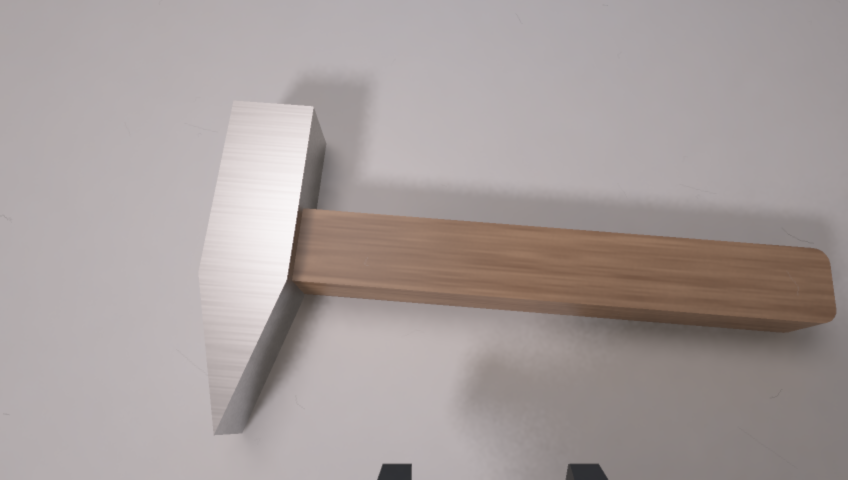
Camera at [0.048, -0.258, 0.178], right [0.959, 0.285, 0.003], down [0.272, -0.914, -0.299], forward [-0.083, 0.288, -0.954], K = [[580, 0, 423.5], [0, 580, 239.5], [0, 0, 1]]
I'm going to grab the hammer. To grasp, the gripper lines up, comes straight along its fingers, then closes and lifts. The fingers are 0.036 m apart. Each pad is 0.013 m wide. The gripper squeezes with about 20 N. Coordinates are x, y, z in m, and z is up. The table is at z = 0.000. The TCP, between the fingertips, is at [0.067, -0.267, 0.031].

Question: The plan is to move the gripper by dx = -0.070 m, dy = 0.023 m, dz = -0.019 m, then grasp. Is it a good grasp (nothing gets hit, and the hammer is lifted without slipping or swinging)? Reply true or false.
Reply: true
